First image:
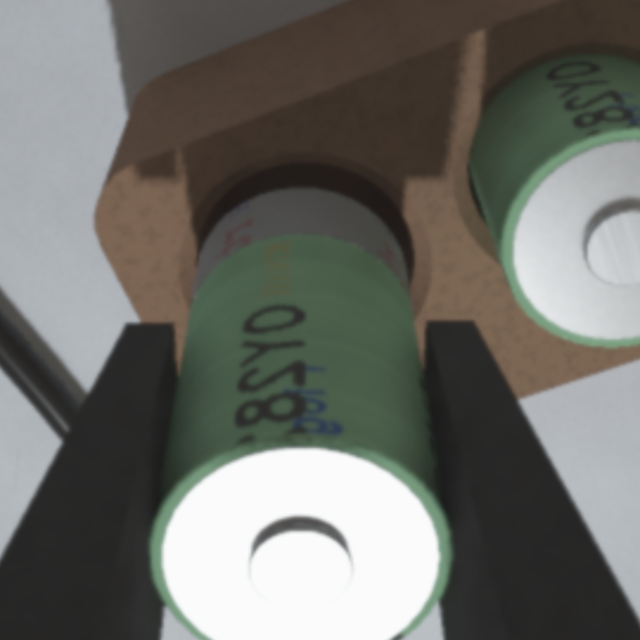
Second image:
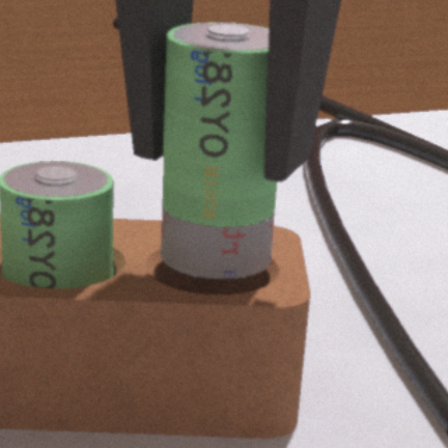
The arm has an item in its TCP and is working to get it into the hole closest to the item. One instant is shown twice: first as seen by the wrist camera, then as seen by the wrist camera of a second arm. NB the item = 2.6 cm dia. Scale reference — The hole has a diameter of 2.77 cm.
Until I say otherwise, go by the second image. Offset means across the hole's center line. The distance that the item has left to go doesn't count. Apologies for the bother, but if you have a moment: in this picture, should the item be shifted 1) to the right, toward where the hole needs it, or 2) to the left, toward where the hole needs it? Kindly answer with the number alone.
2
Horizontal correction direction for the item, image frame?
left
